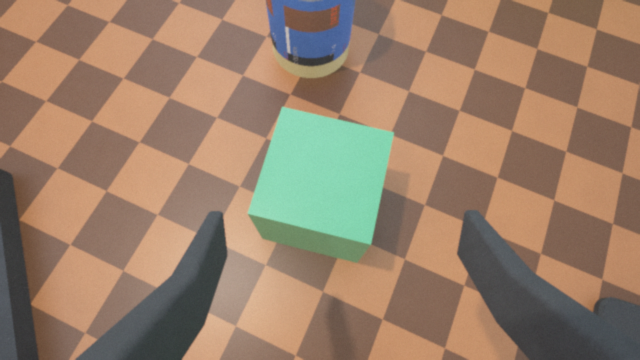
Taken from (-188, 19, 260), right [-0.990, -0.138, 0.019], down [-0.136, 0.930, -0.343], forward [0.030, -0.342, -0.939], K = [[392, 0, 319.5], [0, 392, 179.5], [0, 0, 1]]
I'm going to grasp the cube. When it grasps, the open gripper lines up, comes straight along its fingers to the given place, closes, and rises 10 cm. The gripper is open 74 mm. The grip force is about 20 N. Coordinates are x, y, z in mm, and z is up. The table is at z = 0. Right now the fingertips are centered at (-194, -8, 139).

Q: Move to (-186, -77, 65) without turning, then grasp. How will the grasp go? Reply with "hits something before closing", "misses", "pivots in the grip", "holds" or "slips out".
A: holds
